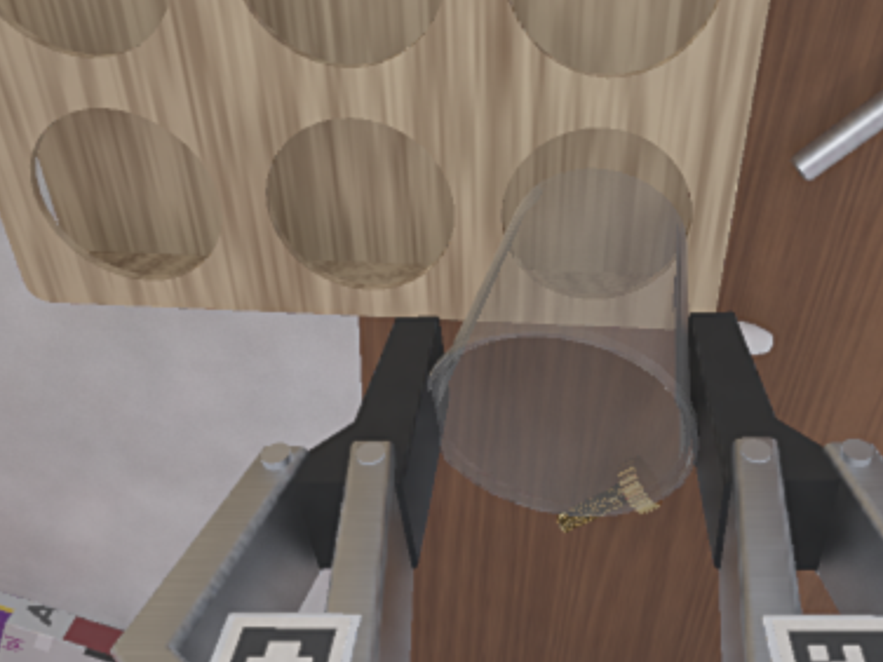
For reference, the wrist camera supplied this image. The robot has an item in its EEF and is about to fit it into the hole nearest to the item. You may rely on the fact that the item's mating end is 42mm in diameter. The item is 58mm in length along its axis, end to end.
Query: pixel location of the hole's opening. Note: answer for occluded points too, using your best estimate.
[596, 218]

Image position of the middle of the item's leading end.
[597, 244]

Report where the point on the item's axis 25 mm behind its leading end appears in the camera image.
[582, 314]

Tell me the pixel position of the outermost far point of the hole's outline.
[601, 299]

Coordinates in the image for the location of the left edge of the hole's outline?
[502, 225]

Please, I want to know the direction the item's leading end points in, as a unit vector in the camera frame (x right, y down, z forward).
[0.19, -0.66, 0.73]

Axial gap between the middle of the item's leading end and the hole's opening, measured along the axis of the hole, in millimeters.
25 mm

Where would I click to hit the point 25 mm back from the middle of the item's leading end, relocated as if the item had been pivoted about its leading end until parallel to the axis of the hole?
[601, 299]

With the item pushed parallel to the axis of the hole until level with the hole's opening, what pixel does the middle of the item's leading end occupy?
[595, 199]

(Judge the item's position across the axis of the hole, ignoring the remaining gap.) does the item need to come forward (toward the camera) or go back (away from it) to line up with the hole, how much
back, 6 mm

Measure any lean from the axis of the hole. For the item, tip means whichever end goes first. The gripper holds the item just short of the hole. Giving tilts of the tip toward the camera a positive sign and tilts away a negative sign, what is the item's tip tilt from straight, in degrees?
+9°

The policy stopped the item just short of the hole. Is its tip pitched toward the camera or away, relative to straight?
Its tip is pitched toward the camera.

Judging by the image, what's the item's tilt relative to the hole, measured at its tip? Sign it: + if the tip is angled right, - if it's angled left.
10°

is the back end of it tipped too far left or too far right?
left
